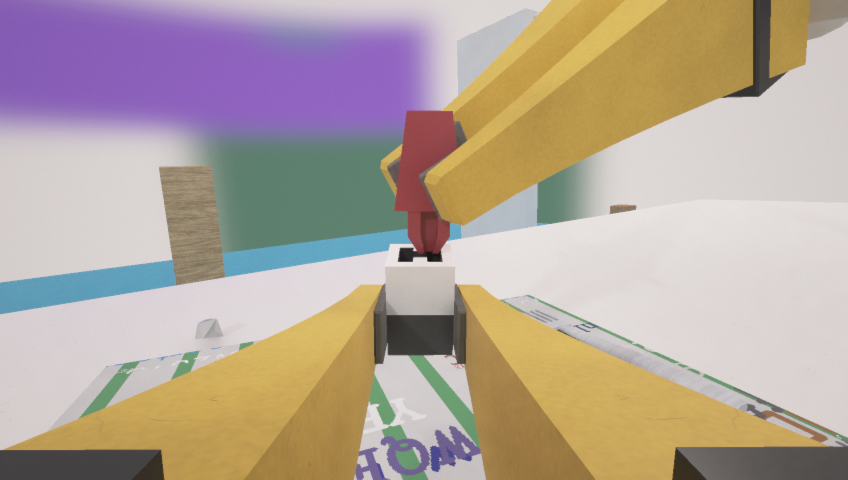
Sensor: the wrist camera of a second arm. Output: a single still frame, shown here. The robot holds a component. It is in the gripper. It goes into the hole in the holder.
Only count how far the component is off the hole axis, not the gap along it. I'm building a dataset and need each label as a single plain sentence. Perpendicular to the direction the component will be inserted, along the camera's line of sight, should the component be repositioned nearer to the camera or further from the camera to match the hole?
It should be repositioned nearer to the camera.
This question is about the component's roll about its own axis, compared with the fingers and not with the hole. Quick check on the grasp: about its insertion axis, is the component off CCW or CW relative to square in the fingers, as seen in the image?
CW
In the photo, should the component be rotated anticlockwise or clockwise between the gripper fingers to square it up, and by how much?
It should be rotated 27.9° anticlockwise between the fingers.
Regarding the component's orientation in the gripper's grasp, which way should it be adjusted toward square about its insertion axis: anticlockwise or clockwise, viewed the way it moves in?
Anticlockwise
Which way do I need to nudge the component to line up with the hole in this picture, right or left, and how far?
Left, 2 mm
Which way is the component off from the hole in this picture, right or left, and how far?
Right, 2 mm
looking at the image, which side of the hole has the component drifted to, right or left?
right
